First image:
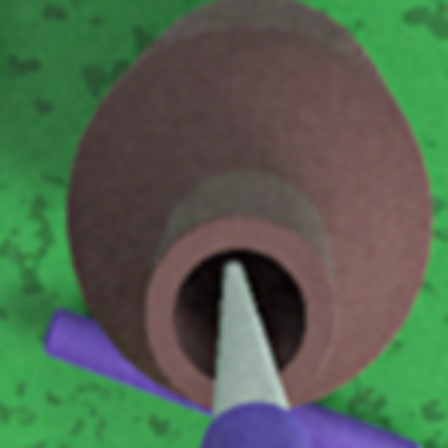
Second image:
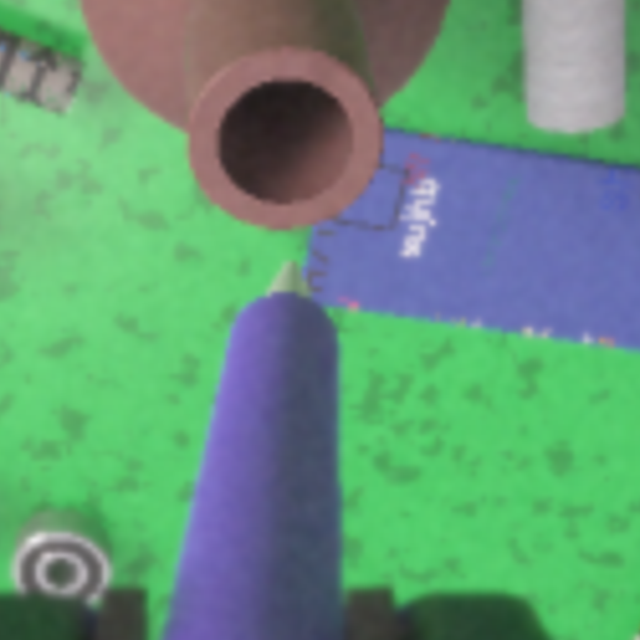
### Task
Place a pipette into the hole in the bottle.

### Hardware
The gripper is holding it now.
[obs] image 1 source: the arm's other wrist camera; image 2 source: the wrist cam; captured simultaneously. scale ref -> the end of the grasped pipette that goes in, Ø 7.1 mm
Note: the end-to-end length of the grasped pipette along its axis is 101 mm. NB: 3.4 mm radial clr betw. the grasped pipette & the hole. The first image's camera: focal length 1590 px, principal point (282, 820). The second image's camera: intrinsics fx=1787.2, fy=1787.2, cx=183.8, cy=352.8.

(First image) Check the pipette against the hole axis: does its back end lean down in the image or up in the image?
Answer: down
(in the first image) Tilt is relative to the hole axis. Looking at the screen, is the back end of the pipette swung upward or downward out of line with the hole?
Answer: downward
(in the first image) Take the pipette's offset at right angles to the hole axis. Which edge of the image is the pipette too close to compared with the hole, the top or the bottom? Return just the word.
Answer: top
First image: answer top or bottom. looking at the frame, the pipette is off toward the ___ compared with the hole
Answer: top
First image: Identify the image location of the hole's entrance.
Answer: (240, 318)
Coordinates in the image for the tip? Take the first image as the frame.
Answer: (233, 270)
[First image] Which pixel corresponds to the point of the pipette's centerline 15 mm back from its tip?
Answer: (243, 352)
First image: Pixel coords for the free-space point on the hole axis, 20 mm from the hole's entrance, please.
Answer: (234, 367)
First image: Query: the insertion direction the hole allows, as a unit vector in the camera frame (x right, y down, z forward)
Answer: [0.00, -0.50, 0.87]
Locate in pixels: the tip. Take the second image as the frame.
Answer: (292, 267)
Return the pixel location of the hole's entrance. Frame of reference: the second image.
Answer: (285, 142)
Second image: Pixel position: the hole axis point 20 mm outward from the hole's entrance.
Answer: (295, 232)
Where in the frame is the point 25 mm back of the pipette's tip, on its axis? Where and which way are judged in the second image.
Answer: (285, 329)
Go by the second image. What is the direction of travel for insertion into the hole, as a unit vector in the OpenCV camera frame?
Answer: [0.00, -0.52, 0.86]
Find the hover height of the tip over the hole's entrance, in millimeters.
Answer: 13.2
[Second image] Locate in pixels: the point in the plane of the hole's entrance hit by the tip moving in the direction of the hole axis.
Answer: (285, 207)
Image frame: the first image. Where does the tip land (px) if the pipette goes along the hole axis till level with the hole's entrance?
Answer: (236, 244)
